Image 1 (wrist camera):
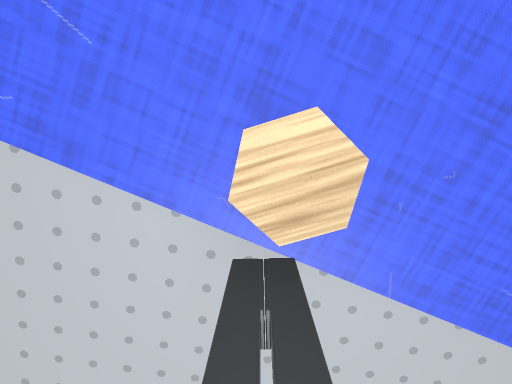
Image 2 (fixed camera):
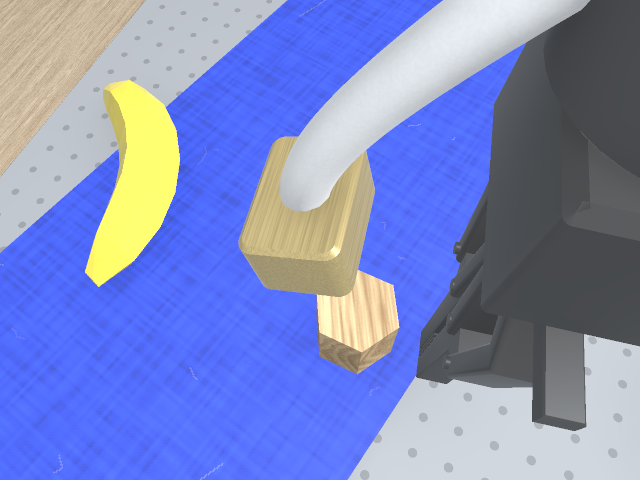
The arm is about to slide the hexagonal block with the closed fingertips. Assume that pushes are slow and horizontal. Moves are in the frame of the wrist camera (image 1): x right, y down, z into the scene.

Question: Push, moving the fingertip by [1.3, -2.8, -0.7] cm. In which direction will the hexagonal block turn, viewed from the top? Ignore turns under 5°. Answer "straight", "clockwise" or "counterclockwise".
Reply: counterclockwise

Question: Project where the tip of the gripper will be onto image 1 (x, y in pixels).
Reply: [304, 194]

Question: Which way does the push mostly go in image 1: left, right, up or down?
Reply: up

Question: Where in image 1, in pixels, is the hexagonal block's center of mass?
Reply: [290, 171]

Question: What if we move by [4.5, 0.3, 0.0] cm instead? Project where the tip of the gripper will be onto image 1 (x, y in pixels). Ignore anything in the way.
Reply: [394, 285]
